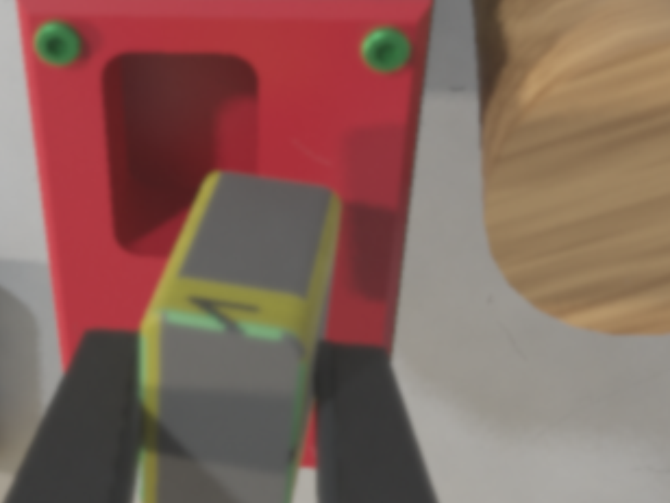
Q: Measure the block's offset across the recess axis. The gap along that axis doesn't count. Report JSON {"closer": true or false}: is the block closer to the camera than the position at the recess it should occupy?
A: {"closer": false}

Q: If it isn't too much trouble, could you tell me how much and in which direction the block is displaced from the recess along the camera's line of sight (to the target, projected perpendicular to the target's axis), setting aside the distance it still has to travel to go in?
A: 9.2 mm away from the camera

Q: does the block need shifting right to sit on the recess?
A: no

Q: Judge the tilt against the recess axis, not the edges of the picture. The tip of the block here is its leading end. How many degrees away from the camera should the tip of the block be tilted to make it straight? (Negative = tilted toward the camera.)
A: -5°

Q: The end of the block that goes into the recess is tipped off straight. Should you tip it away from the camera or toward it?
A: toward

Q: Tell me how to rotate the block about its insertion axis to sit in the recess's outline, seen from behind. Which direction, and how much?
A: Counterclockwise, 2 degrees

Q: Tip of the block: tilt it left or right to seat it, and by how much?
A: Left by 9°

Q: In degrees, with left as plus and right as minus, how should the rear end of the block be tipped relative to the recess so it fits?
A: -9°
